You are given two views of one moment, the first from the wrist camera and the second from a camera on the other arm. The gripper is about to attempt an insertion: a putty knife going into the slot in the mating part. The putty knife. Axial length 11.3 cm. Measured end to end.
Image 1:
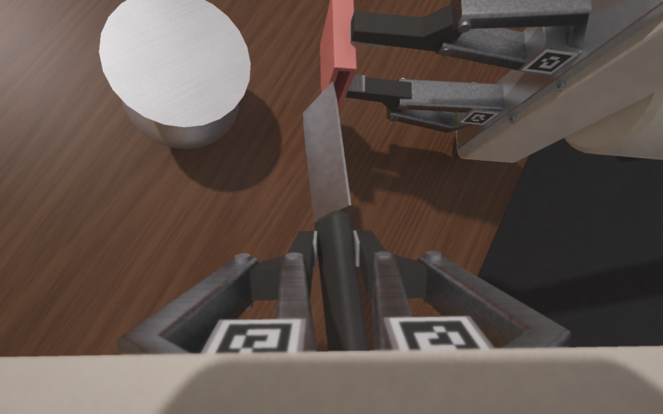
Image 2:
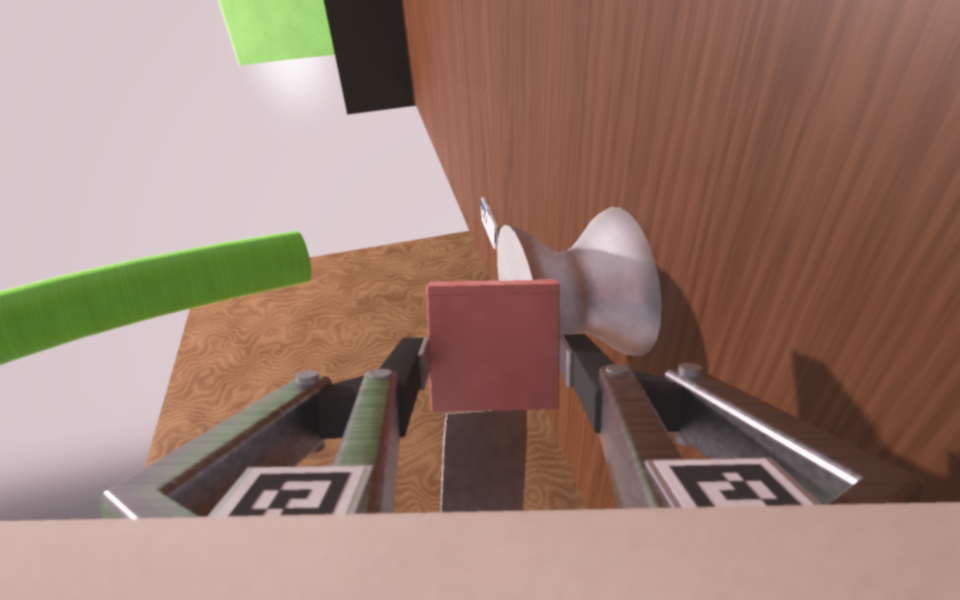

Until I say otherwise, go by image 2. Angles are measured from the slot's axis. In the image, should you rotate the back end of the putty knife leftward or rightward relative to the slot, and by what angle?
Rightward, 4°
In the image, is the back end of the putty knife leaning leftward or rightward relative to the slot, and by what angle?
Leftward, 4°
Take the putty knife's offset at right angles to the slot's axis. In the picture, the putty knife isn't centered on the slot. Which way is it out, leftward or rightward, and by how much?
Leftward, 2.1 mm
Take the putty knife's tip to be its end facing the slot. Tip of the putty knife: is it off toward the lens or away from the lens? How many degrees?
Away from the lens, 5°
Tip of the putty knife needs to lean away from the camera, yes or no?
No
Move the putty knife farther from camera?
No
